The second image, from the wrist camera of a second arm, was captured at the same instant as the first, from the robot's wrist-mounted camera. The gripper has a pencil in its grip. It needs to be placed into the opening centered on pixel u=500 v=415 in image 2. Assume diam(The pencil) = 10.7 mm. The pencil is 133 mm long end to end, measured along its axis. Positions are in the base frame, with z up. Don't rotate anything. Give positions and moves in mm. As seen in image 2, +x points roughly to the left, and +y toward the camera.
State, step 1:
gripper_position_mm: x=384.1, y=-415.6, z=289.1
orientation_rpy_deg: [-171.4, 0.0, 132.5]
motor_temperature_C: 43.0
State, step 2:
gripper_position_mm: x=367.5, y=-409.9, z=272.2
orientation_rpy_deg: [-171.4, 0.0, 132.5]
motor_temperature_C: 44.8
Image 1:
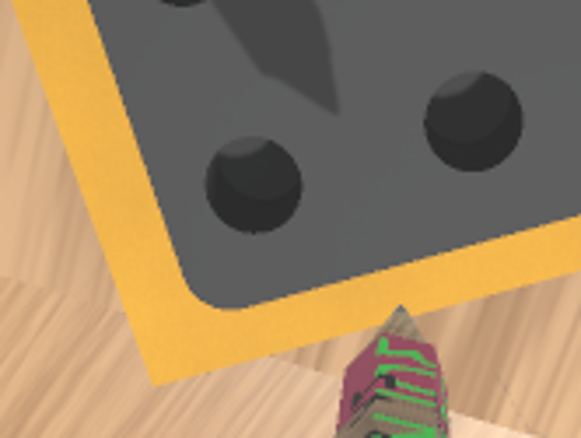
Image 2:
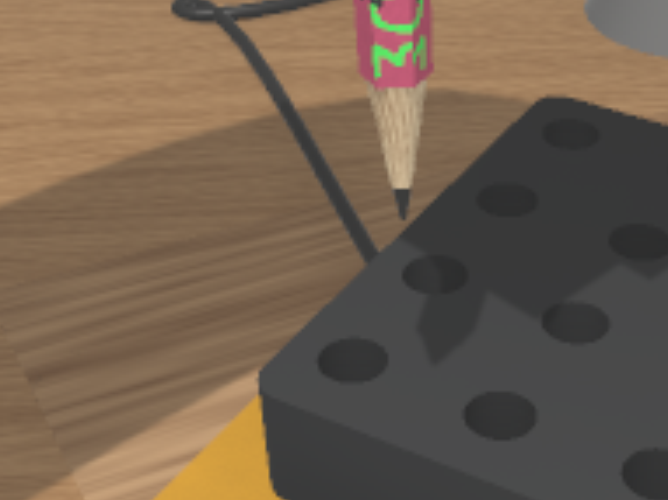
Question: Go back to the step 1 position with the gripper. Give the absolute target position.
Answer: x=384.1, y=-415.6, z=289.1

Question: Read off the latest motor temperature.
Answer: 44.8 C
